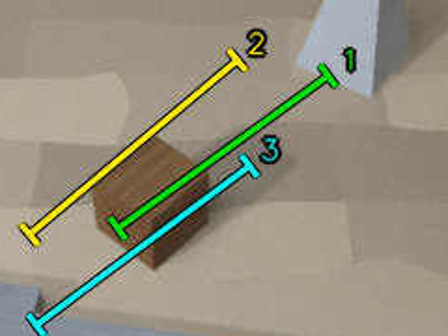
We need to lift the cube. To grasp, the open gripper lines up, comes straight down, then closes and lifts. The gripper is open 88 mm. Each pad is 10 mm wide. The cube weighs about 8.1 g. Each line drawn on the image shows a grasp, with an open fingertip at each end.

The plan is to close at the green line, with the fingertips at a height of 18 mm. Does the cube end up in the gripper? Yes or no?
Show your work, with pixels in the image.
Open fingertips: [117, 228] and [328, 75]
Way in: clear.
The fingers overlap it by 6 mm from their tips.
Width at the pads: 24 mm
Once gripped, the pads press on it head-on.
Weight: about 8.1 g
Center of mass: [151, 200], 5 mm horizontally from the middle of where it's gripped
The pads can hold that.
Answer: Yes
